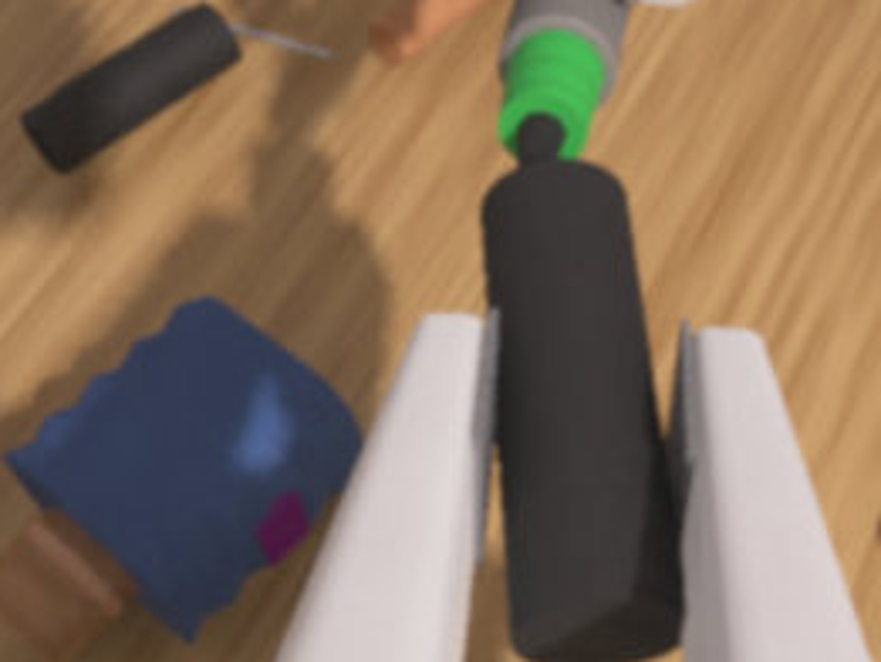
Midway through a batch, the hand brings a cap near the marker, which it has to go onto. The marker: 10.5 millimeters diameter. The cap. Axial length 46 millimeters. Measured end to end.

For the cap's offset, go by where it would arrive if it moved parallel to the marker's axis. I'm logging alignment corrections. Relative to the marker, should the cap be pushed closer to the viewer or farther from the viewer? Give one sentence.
It should be pushed closer to the viewer.
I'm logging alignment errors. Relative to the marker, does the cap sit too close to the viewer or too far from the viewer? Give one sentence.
It sits too far from the viewer.
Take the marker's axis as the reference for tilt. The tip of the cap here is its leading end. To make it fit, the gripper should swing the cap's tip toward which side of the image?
Right
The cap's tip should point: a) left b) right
b
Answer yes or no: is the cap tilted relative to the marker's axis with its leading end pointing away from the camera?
no
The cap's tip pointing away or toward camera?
toward
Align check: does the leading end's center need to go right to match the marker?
no
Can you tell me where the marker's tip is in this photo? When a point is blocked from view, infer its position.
x=531, y=175
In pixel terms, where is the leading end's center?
x=553, y=206
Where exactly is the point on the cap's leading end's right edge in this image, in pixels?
x=626, y=209
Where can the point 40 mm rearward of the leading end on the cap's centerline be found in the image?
x=593, y=570
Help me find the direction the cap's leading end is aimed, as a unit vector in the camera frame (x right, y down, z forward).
[-0.06, -0.84, 0.54]
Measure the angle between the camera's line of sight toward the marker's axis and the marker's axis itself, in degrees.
38.8 degrees
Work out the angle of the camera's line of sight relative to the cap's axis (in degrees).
49.6 degrees
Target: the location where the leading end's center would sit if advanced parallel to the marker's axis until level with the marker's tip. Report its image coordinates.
x=556, y=193
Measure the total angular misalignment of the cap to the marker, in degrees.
16.3 degrees
